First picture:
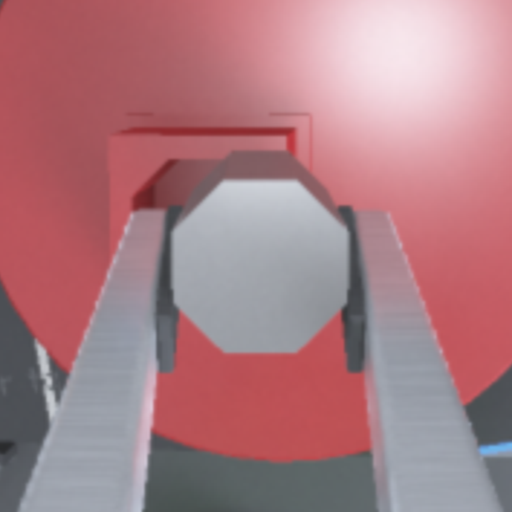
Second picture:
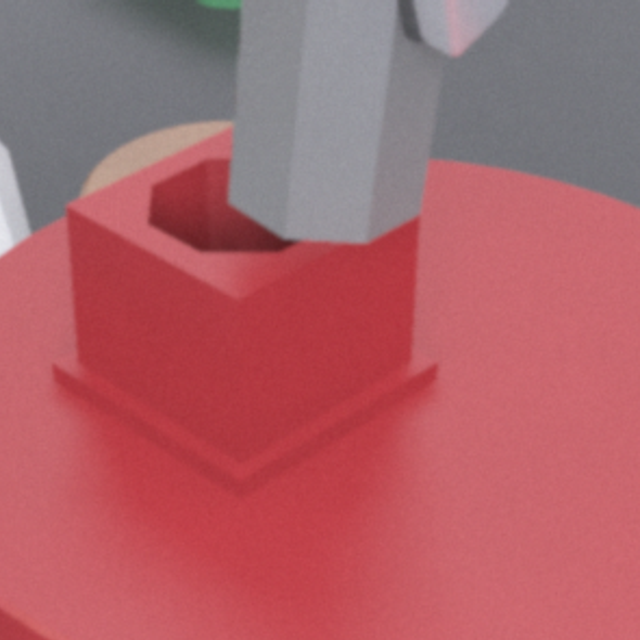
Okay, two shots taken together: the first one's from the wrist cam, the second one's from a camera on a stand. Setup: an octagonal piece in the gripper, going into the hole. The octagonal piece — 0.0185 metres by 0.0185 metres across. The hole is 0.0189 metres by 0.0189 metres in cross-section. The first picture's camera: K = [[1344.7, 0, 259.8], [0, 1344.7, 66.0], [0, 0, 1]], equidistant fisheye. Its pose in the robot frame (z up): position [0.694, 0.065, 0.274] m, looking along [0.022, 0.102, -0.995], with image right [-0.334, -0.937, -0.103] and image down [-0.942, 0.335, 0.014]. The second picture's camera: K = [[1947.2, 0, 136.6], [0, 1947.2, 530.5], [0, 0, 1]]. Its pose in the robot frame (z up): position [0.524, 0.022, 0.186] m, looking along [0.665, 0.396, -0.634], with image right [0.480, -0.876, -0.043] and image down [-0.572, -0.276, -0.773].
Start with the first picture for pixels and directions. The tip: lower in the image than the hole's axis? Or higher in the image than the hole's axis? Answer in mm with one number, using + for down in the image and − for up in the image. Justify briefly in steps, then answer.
Tip at (260, 216), hole at (197, 224)
Gap along the axis ≈ 5.0 mm
Pushed straight in, it lands at (263, 212)
Its miss has a component of 13.4 px up in the image
Scale that way ≈ 6.97 px/mm
Offset = 13.4 / 6.97 = 1.9 mm
Final answer: -1.9

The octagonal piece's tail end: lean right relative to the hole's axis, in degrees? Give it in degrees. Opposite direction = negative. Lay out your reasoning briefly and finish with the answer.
Tip at (260, 216)
30 mm back along its center line: (260, 248)
If it were straight, that would be at (233, 248)
The difference has a component of 26.6 px right
At about 8.58 px/mm, that's 26.6 / 8.58 = 3.1 mm
Its tail end leans asin(3.1 / 30) = 6° that way, so its tip points left
Final answer: 6

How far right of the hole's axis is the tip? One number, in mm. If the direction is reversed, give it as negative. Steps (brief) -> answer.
Tip at (260, 216), hole at (197, 224)
Gap along the axis ≈ 5.0 mm
Pushed straight in, it lands at (263, 212)
Its miss has a component of 66.9 px right
Scale that way ≈ 6.99 px/mm
Offset = 66.9 / 6.99 = 9.6 mm
Final answer: 9.6
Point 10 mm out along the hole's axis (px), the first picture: (186, 234)
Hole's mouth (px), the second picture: (242, 203)
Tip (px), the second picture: (323, 186)
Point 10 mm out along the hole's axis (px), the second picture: (241, 114)
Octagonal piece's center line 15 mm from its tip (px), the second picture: (339, 48)
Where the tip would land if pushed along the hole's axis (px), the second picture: (323, 230)
